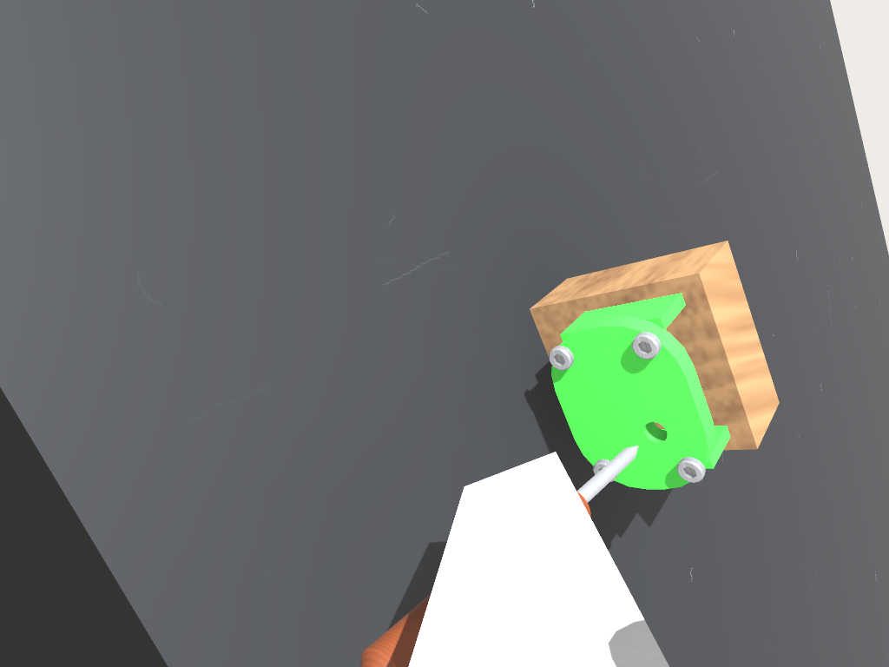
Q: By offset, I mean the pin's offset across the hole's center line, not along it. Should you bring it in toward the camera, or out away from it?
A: Out away from it
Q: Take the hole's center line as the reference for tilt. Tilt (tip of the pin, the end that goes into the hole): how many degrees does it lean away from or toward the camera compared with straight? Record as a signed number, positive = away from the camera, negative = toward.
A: 7°
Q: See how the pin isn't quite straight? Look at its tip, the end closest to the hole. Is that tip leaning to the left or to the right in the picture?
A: Right
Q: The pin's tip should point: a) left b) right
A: a
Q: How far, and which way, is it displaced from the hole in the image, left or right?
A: 1 mm left
